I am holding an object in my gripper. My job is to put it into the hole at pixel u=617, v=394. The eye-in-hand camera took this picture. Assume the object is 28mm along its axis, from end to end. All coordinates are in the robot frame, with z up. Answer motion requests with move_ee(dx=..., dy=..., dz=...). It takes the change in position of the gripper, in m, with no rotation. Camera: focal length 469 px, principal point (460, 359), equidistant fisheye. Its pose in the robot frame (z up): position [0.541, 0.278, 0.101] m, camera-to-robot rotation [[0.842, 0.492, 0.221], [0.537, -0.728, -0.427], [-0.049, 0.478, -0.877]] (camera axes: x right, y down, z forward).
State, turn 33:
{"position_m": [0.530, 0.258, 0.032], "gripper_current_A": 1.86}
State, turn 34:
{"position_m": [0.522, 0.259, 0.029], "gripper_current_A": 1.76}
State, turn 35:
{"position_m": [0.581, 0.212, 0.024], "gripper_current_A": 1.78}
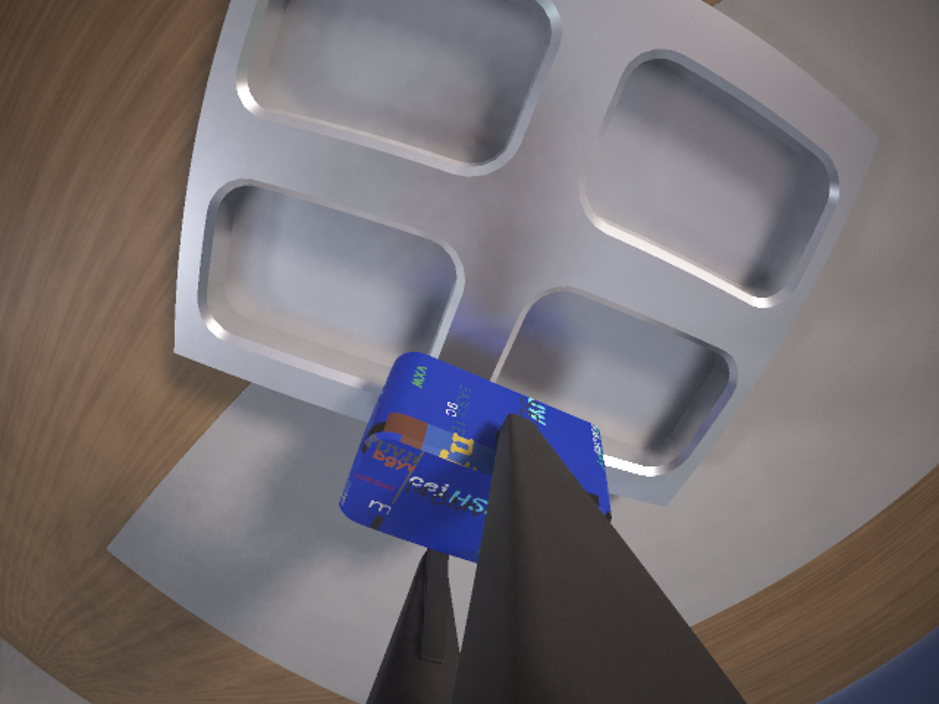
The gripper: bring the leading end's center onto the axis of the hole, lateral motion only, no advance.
move_ee(dx=0.026, dy=0.027, dz=0.000)
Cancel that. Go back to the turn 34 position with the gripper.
move_ee(dx=-0.059, dy=0.047, dz=0.005)
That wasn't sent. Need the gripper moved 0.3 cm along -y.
move_ee(dx=0.000, dy=-0.003, dz=0.000)
